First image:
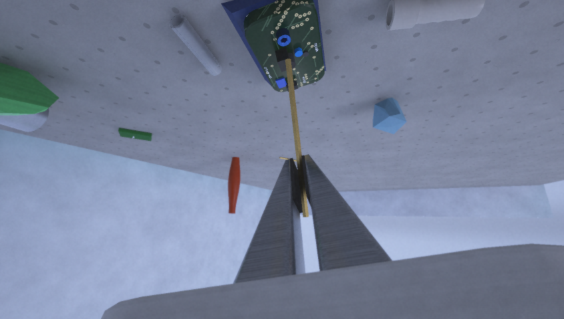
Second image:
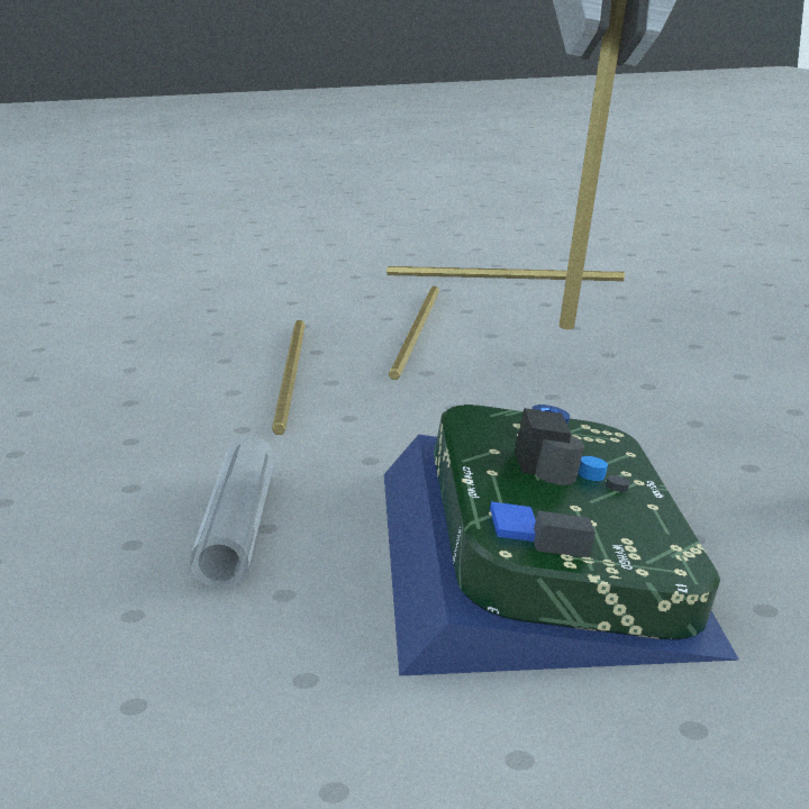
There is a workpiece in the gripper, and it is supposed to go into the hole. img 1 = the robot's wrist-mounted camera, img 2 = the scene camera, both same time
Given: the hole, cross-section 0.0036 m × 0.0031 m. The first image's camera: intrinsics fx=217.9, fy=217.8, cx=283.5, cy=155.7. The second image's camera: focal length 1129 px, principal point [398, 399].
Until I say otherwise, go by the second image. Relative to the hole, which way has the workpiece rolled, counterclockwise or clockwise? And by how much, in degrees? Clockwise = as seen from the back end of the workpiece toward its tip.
Hard to tell from this view: probably between 30° clockwise and 0°. I'd look again from closer, or from another side.
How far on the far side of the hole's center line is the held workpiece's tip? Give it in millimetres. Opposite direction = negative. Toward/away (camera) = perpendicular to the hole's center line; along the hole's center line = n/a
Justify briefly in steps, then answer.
The second image: tip at [566, 326], hole at [551, 412]
The first image: tip at [288, 59], hole at [284, 40]
Let g be the gap along the axis, d the offset away from the second image's camera, and s the offset to the right in the second image
s ≈ -0.8 mm
In the second image it looks 16.1 mm out along the axis: 0.94 g + 0.33 d = 16.1
In the first image it looks 8.7 mm out along the axis: 0.71 g - 0.7 d + 0.12 s = 8.7
Solving: g = 15.9 mm, d = 3.5 mm
=> 3.5
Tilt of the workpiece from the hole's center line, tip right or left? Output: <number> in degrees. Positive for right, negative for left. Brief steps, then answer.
Tip at [566, 326]
50 mm back along its center line: [608, 55]
If it were straight, that would be at [632, 48]
The difference has a component of 20.4 px left
At about 6.1 px/mm, that's 20.4 / 6.1 = 3.3 mm
Its back end leans asin(3.3 / 50) = 4° that way, so its tip points right
=> 4
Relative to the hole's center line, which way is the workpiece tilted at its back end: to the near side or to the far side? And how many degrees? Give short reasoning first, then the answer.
If it were straight, the workpiece would be seen about 75° from end-on
It's seen about 61° from end-on
Its back end leans 75 - 61 = 14° to the near side, so its tip points to the far side
=> near side, 14°
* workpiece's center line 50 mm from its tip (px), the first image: [299, 158]
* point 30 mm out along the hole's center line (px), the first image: [294, 87]
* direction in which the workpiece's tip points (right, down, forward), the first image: [-0.11, -0.99, 0.08]
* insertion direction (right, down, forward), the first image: [-0.18, -0.94, 0.31]
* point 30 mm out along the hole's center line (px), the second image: [587, 257]
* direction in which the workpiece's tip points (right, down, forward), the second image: [-0.05, 0.84, 0.55]
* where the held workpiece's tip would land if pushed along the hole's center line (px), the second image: [548, 405]
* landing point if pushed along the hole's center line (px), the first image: [282, 35]
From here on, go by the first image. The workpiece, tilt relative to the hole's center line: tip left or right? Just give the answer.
right
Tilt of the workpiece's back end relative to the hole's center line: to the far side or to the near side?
far side
